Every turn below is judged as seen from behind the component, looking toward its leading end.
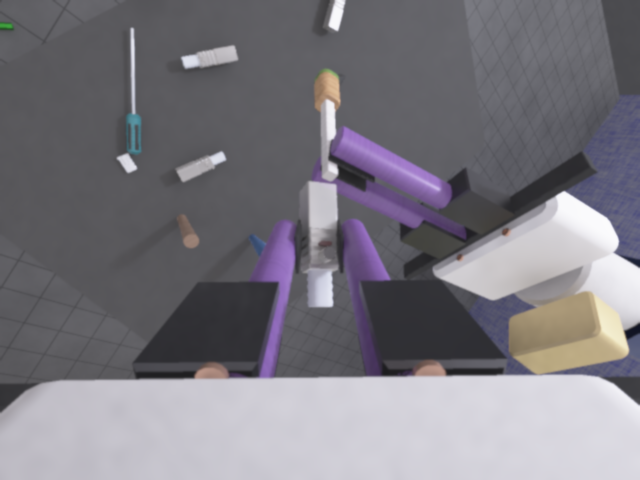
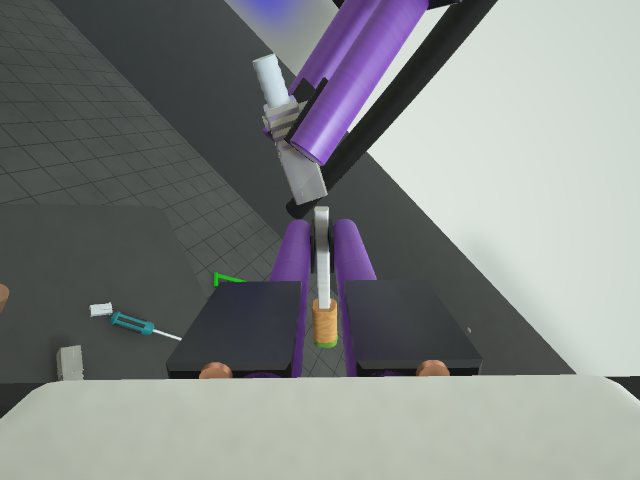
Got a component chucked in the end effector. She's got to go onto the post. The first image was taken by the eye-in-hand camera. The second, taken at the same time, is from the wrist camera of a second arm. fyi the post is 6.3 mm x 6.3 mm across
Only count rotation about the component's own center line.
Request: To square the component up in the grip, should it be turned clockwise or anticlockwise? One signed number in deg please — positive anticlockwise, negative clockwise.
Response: 19.6

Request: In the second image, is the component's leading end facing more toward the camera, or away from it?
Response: away
